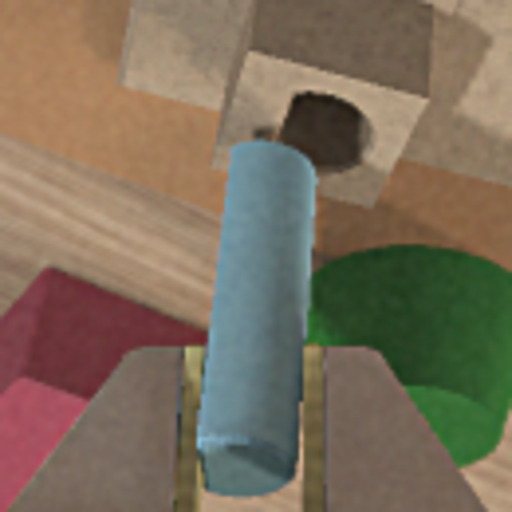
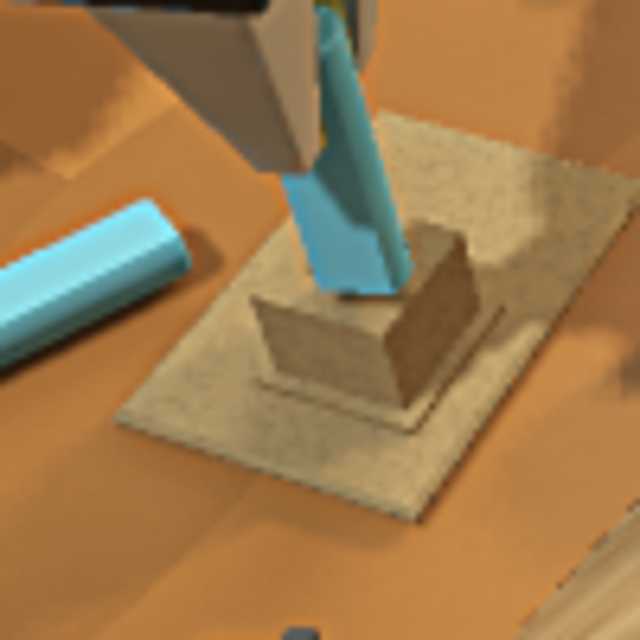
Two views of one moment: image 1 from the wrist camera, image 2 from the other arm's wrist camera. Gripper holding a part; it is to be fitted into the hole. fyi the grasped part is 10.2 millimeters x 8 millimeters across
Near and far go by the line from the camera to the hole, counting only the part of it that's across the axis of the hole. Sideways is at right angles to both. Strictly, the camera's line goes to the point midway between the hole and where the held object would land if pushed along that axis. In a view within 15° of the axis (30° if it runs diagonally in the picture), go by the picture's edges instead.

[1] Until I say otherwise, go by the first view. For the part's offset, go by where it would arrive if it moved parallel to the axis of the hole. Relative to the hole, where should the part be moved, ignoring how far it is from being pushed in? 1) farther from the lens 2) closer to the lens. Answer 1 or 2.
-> 2
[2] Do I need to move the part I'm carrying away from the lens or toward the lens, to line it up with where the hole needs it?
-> I need to move it toward the lens.
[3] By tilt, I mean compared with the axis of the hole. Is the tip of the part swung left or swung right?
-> It's swung left.
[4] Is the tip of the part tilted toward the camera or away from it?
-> away
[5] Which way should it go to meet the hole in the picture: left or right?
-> Right
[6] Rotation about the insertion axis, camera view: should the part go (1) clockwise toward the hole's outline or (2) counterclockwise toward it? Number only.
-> 1
